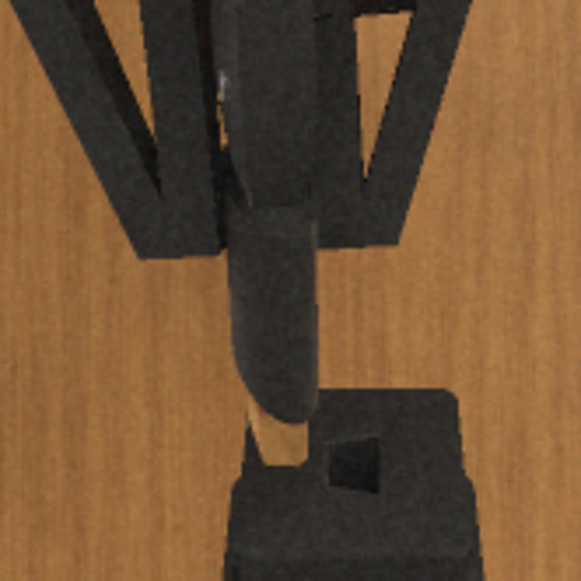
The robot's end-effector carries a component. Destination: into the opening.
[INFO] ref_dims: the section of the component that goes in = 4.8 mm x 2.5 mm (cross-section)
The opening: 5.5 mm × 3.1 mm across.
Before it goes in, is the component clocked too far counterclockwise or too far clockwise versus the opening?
counterclockwise
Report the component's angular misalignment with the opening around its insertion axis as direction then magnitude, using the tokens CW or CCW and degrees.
CCW 15
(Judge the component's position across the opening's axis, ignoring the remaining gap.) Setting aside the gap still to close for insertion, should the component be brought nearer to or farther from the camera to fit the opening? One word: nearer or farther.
farther
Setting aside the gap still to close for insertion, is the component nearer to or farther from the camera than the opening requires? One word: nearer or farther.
nearer
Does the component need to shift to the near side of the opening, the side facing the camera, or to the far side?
far
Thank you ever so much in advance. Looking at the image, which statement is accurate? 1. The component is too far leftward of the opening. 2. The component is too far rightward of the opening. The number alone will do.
1
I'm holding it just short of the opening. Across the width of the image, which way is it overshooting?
To the left.
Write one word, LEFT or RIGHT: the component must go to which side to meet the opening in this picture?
RIGHT
